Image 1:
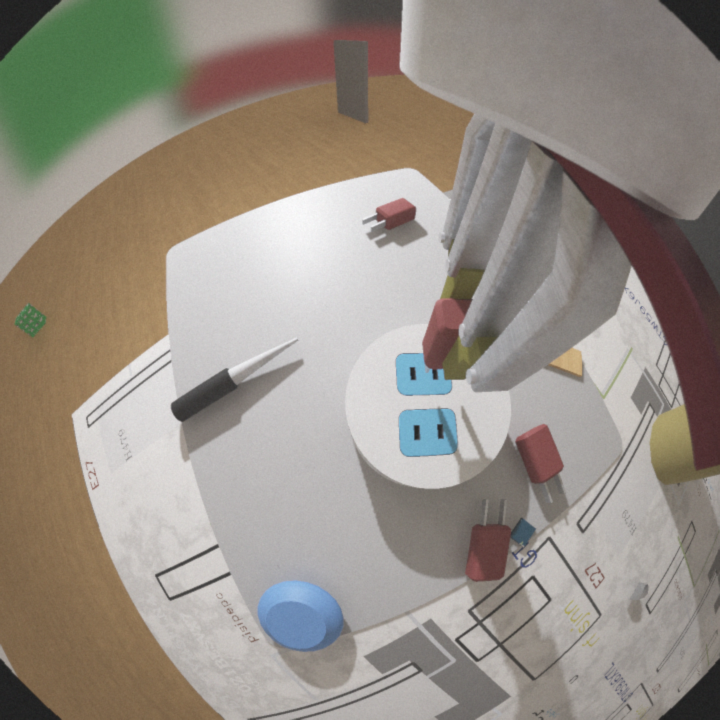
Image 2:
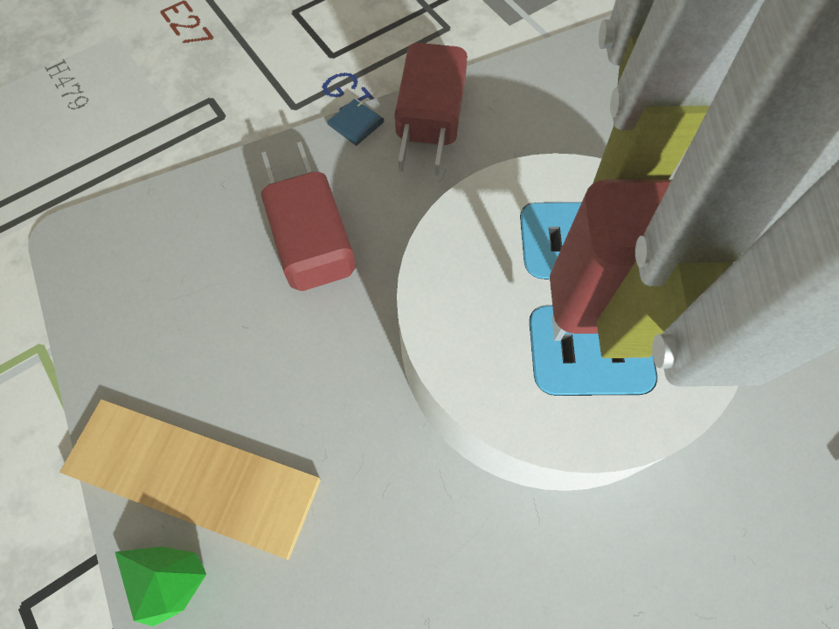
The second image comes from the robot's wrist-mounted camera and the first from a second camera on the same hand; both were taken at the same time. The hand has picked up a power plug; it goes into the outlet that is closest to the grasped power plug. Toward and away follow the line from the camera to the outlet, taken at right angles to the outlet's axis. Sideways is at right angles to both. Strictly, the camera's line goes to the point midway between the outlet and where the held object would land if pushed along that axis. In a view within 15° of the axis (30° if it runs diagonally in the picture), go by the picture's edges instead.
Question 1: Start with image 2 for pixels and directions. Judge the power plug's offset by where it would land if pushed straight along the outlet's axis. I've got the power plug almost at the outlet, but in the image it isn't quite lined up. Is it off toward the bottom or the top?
top

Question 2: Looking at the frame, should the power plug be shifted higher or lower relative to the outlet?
Lower

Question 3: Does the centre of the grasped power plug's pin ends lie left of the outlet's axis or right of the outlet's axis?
left

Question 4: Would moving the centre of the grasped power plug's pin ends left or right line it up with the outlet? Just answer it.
right

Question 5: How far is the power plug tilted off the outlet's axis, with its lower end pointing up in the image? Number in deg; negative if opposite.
0

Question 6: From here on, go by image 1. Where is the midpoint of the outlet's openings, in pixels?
(424, 373)

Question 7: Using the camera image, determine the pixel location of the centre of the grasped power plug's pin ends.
(437, 367)

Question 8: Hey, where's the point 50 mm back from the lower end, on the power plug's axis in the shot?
(465, 316)

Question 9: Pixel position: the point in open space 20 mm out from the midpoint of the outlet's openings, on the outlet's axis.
(431, 359)

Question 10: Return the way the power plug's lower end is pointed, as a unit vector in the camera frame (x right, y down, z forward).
[0.03, 0.41, 0.91]

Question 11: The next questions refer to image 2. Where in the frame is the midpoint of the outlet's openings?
(592, 348)

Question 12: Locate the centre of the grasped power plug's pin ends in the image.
(581, 329)

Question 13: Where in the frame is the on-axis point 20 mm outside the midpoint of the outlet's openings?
(613, 317)

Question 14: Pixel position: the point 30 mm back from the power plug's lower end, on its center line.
(619, 272)

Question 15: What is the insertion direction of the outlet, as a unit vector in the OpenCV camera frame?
[0.01, 0.40, 0.92]

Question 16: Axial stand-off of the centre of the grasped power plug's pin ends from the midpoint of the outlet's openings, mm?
11.1 mm

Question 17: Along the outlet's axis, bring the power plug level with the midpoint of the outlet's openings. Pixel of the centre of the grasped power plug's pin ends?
(571, 345)

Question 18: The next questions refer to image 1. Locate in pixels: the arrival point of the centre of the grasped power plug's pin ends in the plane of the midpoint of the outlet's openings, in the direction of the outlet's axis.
(433, 374)

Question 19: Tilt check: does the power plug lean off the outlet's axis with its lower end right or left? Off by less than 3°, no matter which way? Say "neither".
neither

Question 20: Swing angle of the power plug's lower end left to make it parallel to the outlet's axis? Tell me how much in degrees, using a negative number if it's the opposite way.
1
